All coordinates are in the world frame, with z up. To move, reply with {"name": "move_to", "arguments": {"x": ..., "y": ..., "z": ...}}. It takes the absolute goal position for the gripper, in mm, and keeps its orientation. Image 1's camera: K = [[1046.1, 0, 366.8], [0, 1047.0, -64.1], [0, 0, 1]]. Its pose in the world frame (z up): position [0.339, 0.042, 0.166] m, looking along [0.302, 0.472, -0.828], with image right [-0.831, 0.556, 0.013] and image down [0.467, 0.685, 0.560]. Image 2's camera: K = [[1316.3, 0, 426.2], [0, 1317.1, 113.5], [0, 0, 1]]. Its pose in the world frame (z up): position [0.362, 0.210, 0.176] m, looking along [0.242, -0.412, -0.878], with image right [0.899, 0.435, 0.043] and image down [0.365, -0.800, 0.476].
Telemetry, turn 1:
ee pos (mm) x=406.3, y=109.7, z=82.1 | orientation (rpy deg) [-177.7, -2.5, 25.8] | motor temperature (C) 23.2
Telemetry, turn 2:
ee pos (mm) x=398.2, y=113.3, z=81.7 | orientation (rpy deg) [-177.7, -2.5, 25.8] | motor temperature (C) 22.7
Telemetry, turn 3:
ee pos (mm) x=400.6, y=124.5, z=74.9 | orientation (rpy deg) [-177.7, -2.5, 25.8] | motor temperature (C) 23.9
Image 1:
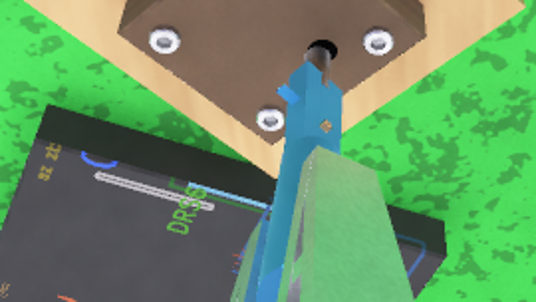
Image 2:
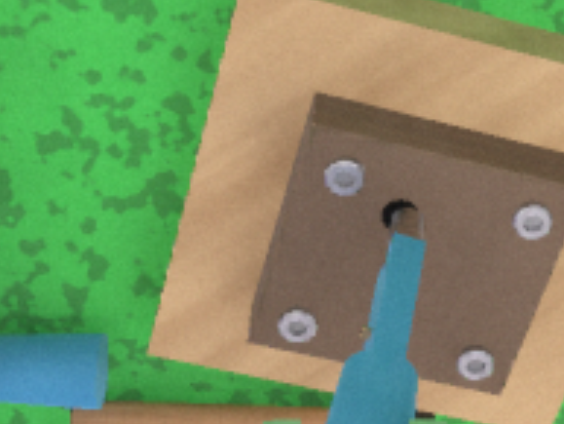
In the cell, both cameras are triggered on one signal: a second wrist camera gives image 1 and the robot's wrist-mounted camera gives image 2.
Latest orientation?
[-177.7, -2.5, 25.8]
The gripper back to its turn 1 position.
{"name": "move_to", "arguments": {"x": 406.3, "y": 109.7, "z": 82.1}}
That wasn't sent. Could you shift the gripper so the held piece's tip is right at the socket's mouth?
{"name": "move_to", "arguments": {"x": 399.5, "y": 124.3, "z": 74.2}}
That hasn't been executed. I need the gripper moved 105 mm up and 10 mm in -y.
{"name": "move_to", "arguments": {"x": 400.6, "y": 114.5, "z": 179.9}}
